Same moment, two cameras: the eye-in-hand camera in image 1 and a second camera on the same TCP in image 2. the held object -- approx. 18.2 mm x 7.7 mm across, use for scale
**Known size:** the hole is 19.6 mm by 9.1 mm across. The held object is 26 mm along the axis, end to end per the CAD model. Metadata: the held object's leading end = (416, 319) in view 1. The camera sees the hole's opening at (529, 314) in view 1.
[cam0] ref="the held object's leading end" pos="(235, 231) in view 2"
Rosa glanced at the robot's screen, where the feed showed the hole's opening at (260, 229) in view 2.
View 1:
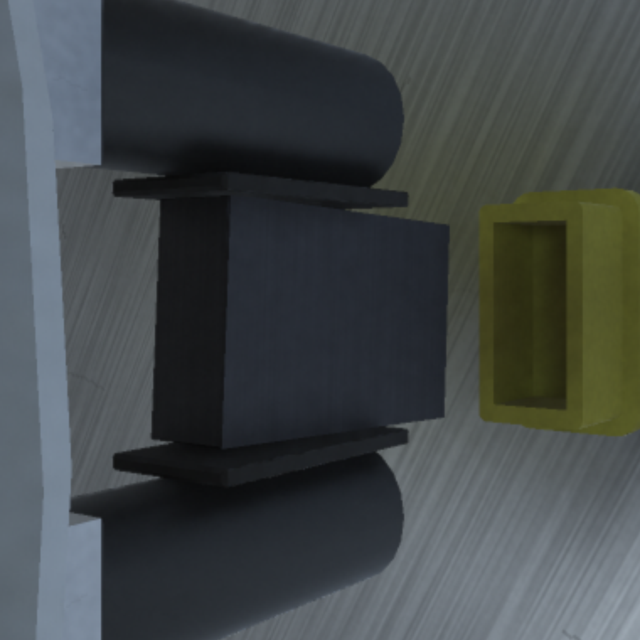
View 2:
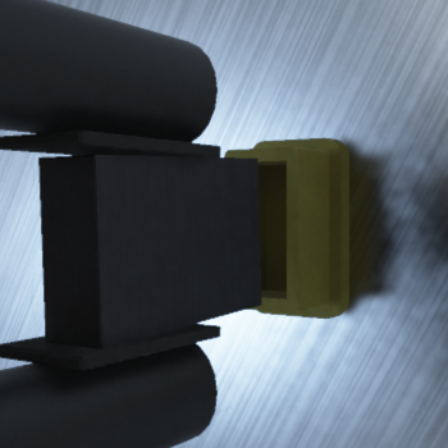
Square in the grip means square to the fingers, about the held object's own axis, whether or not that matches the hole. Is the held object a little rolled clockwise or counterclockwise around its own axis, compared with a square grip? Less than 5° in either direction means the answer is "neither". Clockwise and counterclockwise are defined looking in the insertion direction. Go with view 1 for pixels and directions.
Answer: neither
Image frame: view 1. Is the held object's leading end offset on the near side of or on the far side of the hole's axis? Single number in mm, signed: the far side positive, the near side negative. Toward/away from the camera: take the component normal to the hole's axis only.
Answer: 5.0
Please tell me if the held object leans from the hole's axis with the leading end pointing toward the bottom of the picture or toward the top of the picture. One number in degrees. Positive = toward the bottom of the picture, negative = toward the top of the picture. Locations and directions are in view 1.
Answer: 2.5
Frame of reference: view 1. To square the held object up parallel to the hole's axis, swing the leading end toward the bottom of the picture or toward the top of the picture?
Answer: Up
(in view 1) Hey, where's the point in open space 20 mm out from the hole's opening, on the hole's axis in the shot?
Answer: (405, 323)
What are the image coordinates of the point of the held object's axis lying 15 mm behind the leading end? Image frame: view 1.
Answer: (300, 319)
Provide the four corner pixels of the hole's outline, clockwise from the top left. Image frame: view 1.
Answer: (493, 222), (566, 220), (566, 410), (493, 404)
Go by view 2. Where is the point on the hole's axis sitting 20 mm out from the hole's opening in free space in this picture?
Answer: (163, 234)
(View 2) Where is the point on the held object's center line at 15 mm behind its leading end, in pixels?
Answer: (150, 241)
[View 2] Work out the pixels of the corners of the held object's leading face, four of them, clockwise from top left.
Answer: (209, 160), (258, 158), (262, 305), (213, 301)
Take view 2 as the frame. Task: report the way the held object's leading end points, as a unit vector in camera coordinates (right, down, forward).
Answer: [0.47, -0.04, 0.88]
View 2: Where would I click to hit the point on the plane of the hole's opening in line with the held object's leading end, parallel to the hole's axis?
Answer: (289, 228)
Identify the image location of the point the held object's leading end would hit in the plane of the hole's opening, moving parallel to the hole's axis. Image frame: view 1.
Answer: (489, 314)
